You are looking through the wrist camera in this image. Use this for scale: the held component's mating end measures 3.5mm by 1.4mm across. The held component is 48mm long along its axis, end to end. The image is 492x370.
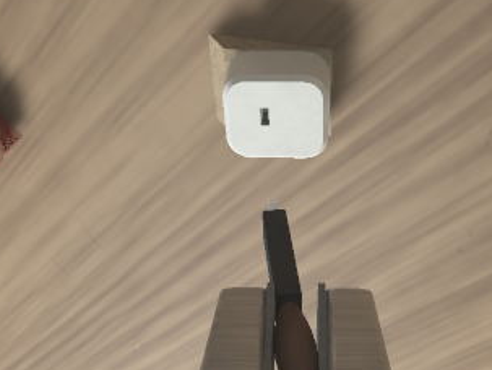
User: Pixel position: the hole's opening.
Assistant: [264, 116]

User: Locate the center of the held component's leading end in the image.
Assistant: [272, 209]

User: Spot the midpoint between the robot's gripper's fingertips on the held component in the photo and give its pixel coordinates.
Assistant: [296, 310]

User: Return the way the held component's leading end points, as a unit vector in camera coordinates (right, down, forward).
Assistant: [-0.10, -0.65, 0.75]

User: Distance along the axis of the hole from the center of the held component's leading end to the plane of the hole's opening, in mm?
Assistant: 20.7 mm

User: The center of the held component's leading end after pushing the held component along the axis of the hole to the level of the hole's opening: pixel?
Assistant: [280, 141]

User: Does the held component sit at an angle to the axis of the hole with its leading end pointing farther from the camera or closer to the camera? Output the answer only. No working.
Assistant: farther

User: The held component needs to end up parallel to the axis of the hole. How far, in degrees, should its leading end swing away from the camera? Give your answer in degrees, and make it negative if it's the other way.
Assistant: -8

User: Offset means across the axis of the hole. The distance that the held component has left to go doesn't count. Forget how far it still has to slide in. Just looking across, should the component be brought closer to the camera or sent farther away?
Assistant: closer

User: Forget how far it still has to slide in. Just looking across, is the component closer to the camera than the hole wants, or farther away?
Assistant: farther away

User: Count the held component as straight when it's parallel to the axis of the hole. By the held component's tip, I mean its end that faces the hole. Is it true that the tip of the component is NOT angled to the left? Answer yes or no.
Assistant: no

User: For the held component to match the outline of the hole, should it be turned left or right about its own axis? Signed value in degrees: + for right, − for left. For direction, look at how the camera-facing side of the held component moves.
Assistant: -2
